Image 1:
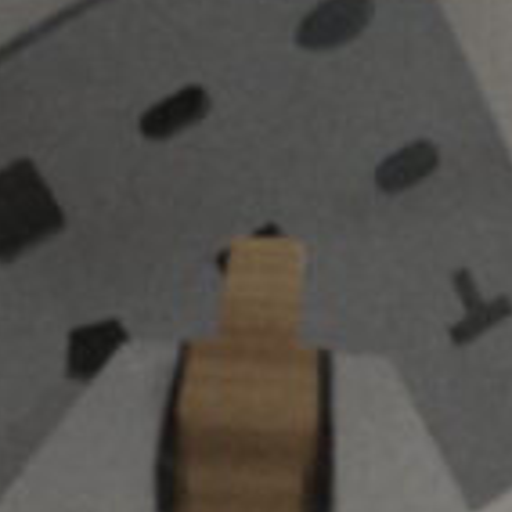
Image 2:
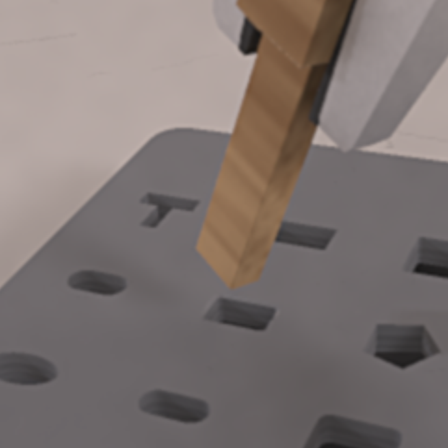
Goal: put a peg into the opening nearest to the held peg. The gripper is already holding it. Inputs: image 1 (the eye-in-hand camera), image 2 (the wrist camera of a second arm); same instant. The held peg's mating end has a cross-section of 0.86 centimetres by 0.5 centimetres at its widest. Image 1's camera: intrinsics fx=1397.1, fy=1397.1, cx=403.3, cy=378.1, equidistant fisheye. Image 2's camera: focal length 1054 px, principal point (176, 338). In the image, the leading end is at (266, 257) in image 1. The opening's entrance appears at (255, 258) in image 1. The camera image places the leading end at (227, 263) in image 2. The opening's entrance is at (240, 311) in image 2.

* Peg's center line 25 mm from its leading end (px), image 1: (257, 347)
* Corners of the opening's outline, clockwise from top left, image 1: (213, 259), (276, 220), (297, 258), (234, 296)
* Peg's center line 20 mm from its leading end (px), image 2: (268, 145)
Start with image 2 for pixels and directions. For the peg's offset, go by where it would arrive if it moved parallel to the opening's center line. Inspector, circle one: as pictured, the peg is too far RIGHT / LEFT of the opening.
Left
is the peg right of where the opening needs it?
no
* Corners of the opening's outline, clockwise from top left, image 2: (217, 293), (279, 305), (263, 329), (200, 316)
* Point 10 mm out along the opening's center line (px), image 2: (236, 252)
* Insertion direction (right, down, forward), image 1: [-0.37, -0.31, 0.88]
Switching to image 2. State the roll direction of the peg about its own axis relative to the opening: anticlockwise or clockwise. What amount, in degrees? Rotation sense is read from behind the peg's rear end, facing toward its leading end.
30.2° clockwise
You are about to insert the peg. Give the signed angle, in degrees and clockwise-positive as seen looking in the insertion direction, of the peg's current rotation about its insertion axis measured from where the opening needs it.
+30.2°
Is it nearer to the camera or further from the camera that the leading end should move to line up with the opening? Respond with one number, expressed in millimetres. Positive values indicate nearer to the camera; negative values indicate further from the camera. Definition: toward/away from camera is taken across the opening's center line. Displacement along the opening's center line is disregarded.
-2.8
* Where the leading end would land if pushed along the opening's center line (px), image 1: (244, 238)
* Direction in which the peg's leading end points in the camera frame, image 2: [-0.21, 0.66, 0.72]
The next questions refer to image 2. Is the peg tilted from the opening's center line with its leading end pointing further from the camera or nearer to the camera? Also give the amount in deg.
10.4° further
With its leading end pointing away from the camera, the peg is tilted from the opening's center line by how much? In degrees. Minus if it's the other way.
+10.4
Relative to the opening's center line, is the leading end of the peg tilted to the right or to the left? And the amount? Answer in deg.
17.4° left
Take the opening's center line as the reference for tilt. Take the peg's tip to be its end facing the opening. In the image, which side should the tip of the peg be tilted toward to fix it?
Right
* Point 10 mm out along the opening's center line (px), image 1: (278, 277)
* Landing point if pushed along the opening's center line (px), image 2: (231, 323)
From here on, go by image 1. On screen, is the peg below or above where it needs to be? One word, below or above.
above
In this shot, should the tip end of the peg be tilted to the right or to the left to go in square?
It should be tilted to the left.
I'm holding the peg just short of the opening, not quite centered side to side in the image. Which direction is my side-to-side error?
Leftward.
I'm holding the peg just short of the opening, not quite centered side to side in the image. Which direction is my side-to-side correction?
Rightward.
